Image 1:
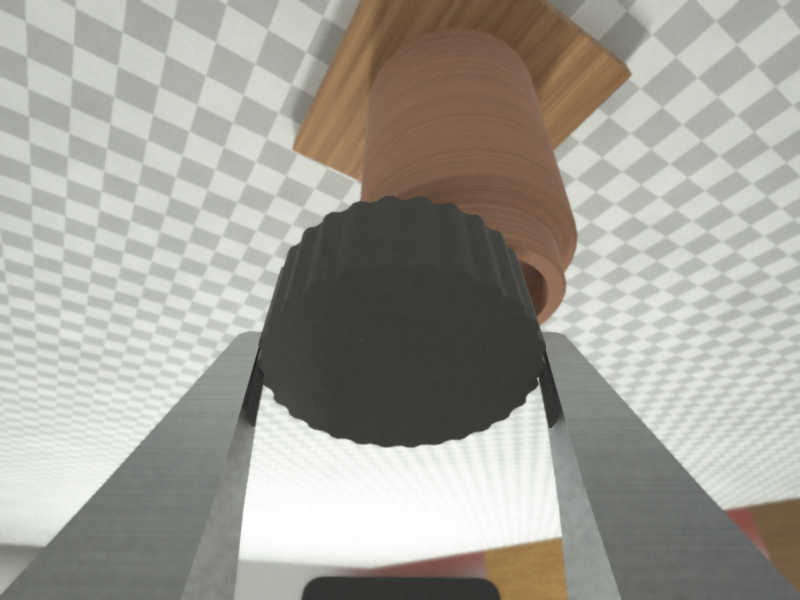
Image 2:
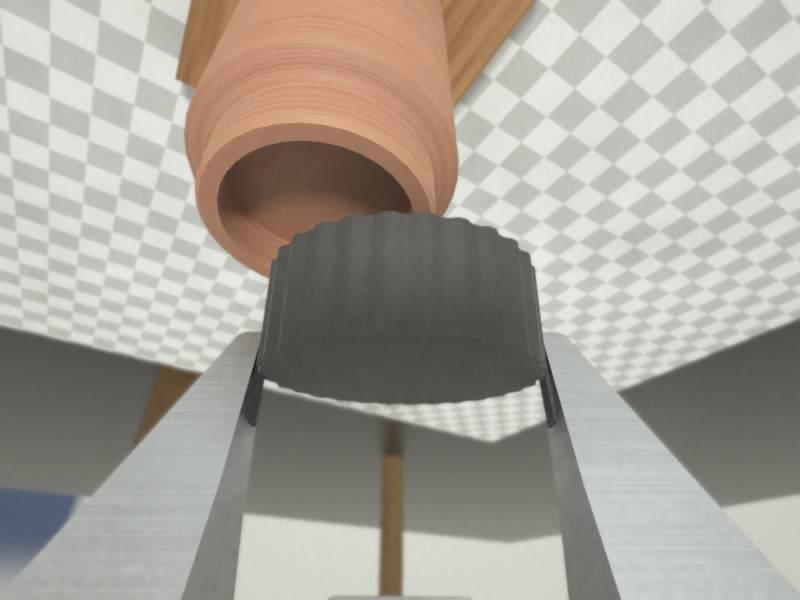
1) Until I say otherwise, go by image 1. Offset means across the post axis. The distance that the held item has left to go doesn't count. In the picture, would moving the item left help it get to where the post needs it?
No

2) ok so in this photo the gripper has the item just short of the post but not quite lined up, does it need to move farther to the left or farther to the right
farther to the right

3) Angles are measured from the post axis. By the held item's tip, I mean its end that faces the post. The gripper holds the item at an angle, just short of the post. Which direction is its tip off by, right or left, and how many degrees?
Left, 2 degrees

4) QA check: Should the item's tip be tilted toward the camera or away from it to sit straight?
The tip should be tilted 12° toward the camera.

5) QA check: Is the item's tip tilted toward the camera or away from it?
The tip is tilted 12° away from the camera.

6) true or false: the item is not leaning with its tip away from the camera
false

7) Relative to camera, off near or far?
Near
